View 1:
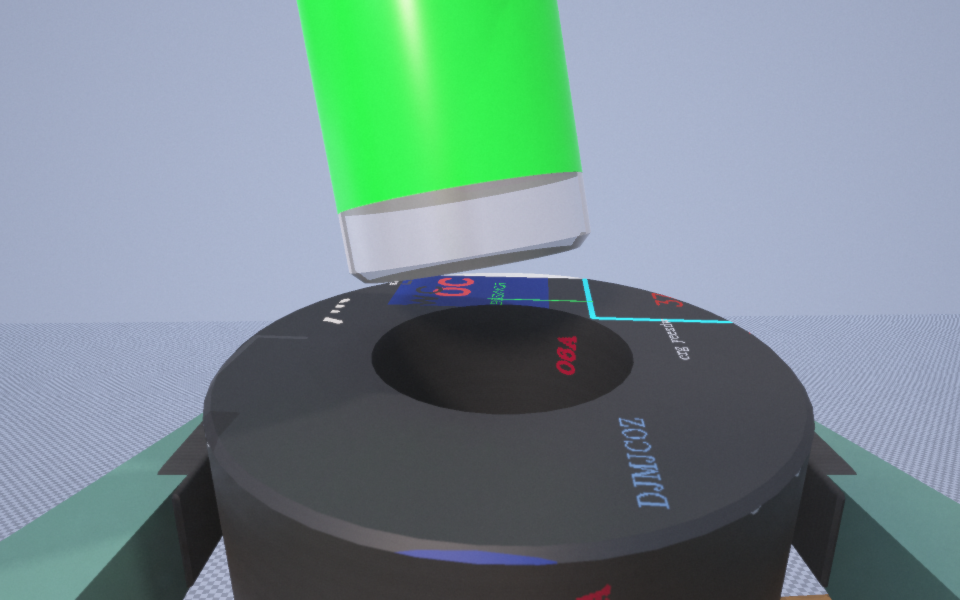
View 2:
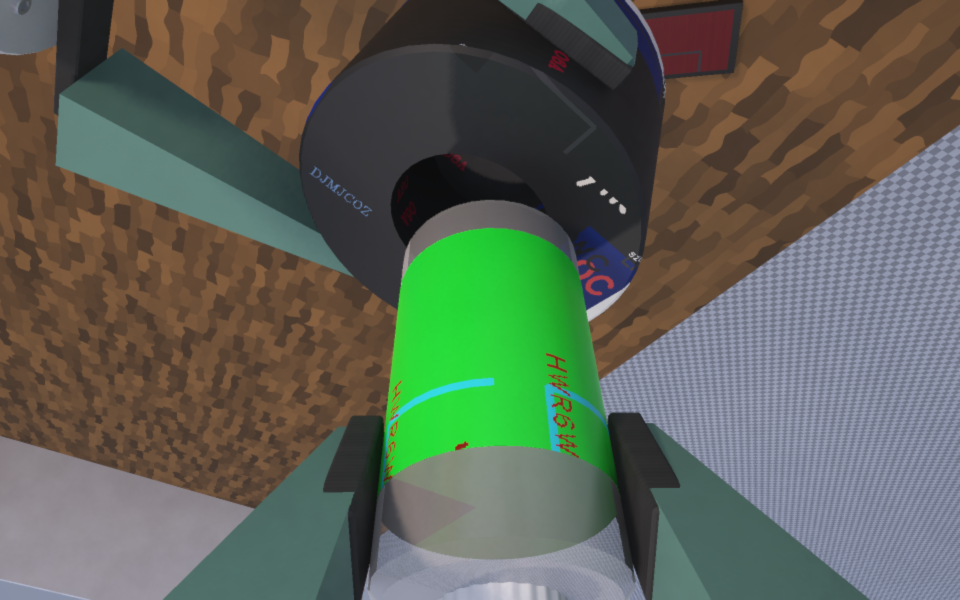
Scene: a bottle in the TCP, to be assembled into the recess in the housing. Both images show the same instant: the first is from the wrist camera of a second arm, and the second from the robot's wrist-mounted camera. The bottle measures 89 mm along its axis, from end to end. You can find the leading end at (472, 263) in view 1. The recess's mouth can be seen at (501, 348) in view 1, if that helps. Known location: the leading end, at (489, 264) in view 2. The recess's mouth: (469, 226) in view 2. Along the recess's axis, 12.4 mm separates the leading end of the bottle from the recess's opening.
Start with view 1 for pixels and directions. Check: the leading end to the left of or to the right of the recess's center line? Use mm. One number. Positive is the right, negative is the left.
-4.9
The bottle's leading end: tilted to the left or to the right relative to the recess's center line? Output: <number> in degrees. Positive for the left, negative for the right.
-9.5
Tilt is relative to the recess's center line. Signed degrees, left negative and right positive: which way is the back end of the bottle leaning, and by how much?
-9.5°
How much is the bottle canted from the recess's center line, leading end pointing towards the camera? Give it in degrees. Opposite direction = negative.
13.2
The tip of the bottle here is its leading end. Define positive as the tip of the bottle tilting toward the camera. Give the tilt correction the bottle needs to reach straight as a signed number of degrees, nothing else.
-13.2
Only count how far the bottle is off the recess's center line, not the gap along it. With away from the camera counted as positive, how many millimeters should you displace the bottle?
-7.2 mm
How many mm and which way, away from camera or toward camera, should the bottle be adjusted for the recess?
7.2 mm toward the camera.
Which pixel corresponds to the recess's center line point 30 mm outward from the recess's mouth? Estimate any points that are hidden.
(503, 162)
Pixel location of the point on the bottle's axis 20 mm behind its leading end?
(451, 143)
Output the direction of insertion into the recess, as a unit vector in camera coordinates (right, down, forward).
[0.00, 0.94, 0.34]
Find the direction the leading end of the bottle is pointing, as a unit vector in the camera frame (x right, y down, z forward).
[0.17, 0.98, 0.11]
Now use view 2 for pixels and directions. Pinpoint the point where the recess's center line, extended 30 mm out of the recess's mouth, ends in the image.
(431, 310)
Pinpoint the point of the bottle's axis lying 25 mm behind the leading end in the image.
(492, 345)
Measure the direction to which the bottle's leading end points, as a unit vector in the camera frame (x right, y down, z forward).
[-0.01, -0.71, 0.70]
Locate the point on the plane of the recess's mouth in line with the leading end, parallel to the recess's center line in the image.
(502, 232)
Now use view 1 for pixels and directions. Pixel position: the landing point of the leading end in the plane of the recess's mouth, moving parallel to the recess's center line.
(472, 331)
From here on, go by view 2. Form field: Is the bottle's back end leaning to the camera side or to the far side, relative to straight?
The back end leans 5.7° to the camera side.
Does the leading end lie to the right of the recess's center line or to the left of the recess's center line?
right
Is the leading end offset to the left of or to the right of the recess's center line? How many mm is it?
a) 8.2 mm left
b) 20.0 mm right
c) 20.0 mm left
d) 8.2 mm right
d
